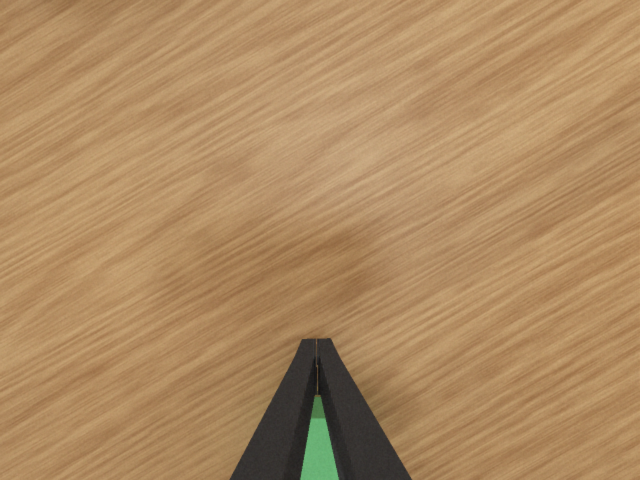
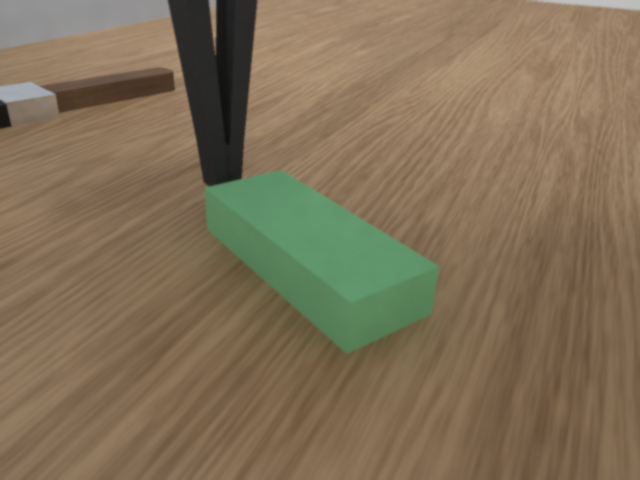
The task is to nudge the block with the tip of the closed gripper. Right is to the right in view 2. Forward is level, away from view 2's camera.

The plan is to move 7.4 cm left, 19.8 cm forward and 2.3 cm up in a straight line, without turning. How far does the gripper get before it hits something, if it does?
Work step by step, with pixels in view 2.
Path of the gripper's tip: (222, 184) to (155, 32)
Height above the table: 0.7 cm to 3.0 cm
Nothing is in the way.
Answer: All the way
